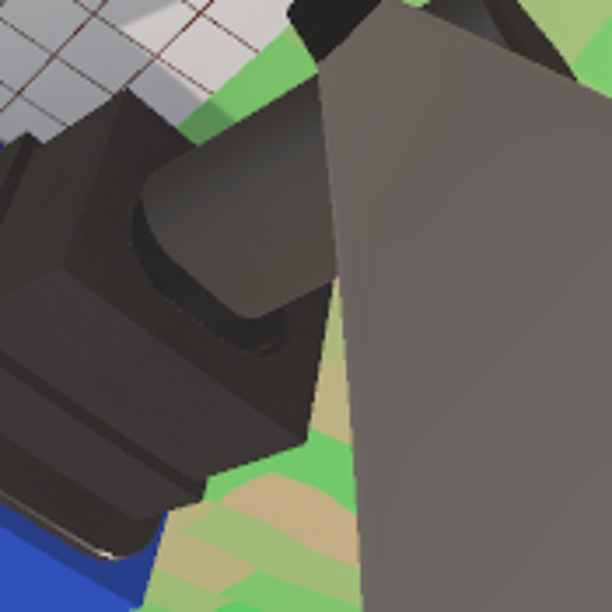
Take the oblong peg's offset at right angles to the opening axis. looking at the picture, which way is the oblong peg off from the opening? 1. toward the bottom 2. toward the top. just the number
2

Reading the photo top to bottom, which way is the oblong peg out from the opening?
Toward the top

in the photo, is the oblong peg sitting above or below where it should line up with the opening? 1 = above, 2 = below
1

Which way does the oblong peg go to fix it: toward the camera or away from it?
Away from the camera, 2.4 mm.

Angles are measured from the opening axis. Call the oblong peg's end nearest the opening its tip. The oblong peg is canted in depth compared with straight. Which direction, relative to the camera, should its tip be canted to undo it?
Away from the camera

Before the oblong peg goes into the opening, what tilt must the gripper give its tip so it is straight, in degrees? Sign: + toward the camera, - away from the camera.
-7°

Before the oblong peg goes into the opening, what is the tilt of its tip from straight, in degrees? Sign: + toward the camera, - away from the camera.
+7°
